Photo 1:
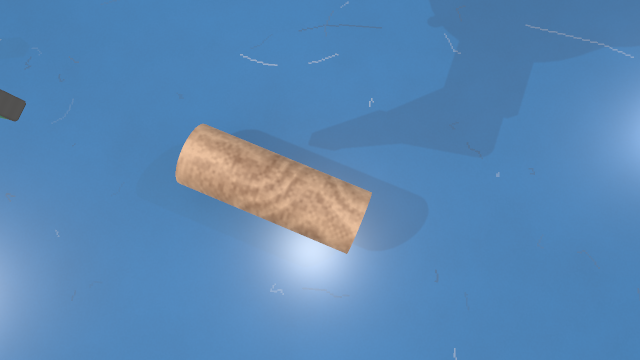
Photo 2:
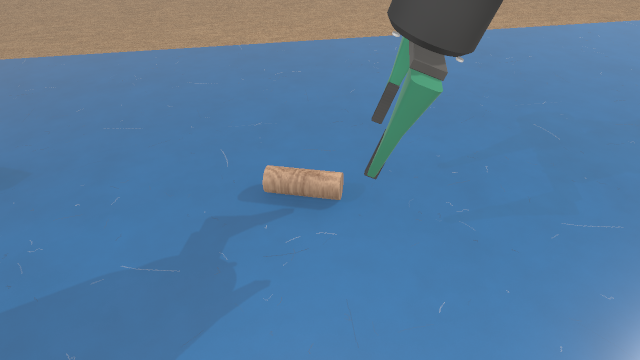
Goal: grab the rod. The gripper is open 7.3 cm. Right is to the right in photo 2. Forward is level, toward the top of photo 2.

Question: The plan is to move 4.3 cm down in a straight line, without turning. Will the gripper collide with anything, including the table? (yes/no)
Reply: no
